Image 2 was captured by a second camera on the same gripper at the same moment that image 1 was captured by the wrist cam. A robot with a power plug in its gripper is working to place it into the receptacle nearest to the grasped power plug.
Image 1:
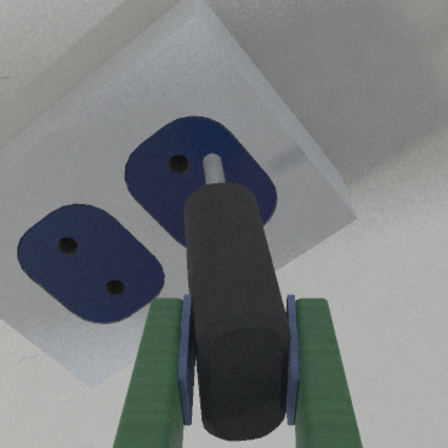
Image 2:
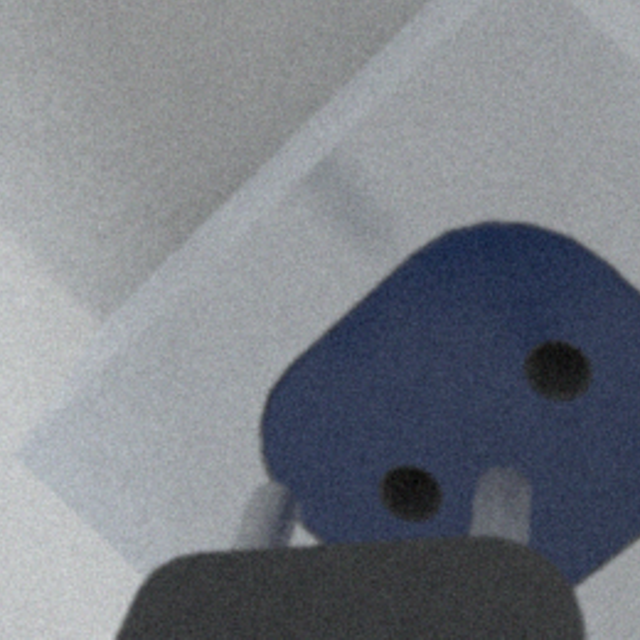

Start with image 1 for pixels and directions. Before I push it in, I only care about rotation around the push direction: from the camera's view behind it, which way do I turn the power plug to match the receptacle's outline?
Counterclockwise

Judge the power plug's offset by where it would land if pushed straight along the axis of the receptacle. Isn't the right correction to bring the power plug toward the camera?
No

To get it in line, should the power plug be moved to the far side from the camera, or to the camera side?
To the far side from the camera, 5.9 mm.

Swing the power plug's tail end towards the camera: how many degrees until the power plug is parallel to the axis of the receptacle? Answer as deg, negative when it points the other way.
4

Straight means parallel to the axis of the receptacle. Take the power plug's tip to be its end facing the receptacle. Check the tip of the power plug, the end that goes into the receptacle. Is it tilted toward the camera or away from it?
Toward the camera

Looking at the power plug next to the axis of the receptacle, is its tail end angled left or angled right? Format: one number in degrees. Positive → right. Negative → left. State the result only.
4

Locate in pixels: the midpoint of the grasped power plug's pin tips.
[212, 194]

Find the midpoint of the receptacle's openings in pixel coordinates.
[202, 189]

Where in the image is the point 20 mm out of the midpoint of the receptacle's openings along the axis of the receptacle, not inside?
[202, 229]

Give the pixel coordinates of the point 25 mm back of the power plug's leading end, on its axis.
[223, 257]

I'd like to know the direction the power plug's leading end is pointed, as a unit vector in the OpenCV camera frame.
[-0.13, -0.58, 0.80]

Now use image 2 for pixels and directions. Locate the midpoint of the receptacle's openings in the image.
[482, 433]

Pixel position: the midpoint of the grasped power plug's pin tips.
[387, 496]

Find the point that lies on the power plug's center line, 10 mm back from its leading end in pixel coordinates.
[372, 563]

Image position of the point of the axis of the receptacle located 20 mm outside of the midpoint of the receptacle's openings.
[453, 574]

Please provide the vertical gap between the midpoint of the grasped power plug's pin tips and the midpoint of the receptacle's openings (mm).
13.3

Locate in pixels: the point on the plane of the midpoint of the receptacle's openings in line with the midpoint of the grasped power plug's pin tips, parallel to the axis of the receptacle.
[412, 409]

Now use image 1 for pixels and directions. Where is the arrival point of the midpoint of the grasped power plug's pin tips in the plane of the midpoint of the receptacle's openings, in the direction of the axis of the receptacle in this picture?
[211, 169]
